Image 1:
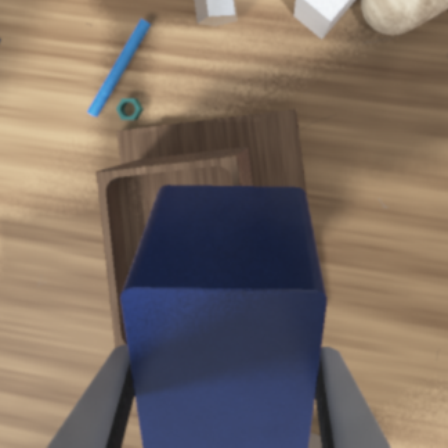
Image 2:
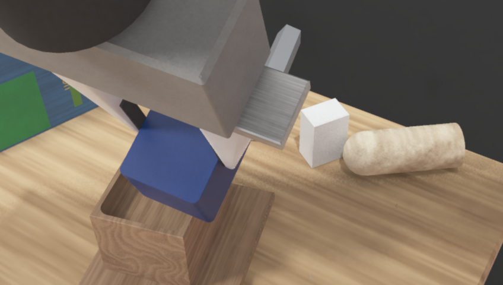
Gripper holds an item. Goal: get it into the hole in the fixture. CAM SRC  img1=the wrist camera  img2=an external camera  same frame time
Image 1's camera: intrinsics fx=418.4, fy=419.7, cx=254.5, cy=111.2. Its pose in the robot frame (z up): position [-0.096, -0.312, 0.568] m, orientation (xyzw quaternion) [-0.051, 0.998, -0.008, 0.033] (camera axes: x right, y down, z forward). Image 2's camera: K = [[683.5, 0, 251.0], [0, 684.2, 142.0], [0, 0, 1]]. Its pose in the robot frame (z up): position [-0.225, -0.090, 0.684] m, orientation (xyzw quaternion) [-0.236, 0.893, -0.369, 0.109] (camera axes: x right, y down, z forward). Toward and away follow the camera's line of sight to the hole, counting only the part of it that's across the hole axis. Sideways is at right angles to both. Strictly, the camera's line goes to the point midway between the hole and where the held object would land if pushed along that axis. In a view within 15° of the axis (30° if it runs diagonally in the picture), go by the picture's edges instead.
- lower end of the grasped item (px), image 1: (232, 263)
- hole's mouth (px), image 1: (176, 257)
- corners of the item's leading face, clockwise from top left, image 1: (156, 184), (307, 186), (295, 329), (169, 327)
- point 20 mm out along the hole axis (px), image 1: (158, 280)
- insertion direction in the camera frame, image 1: [0.07, 0.02, 1.00]
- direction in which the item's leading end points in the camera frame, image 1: [0.00, -0.41, 0.91]
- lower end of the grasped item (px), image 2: (199, 159)
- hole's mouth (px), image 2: (160, 179)
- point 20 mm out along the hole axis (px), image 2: (156, 151)
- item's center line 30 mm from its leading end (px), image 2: (185, 137)
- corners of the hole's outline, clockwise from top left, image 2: (144, 133), (219, 149), (179, 232), (96, 212)
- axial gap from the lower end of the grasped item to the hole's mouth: 18.4 mm
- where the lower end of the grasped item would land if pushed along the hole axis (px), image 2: (202, 185)
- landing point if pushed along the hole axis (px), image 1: (239, 244)

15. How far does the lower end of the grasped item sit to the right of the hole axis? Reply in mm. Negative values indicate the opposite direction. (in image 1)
+15.7

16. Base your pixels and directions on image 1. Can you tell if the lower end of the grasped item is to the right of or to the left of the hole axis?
right

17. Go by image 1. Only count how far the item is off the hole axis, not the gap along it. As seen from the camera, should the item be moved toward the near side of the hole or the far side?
far

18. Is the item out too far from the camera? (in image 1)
No

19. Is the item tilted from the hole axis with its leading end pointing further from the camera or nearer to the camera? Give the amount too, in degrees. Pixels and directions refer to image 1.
nearer, 20°

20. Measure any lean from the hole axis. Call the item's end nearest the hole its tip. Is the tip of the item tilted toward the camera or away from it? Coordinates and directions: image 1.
toward

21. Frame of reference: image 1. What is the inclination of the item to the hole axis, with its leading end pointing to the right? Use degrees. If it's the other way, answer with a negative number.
-15

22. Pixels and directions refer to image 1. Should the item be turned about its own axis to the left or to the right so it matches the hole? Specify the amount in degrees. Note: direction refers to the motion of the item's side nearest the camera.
left, 9°

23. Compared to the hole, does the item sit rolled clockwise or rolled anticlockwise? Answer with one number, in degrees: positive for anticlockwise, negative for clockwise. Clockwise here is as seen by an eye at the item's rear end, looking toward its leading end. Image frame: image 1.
-9
